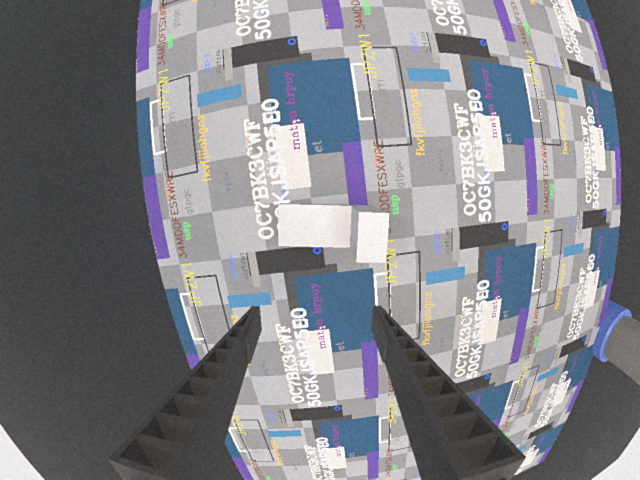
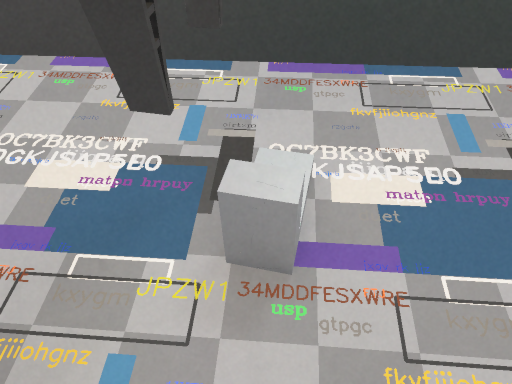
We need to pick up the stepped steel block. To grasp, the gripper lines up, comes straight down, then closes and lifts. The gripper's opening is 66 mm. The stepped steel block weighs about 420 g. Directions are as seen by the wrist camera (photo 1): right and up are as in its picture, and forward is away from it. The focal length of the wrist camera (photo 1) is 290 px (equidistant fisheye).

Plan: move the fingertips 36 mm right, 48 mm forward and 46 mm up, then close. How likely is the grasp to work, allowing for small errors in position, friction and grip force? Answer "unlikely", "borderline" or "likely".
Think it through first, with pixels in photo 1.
Open fingertips: (320, 240) and (407, 240)
Their height above the table: 24 mm
Way in: clear.
The fingers overlap it by 27 mm from their tips.
Width at the pads: 19 mm
Once gripped, the pads press on it head-on.
Weight: about 420 g
Center of mass: (345, 228), 16 mm horizontally from the middle of where it's gripped
The pads can hold that.
Answer: likely
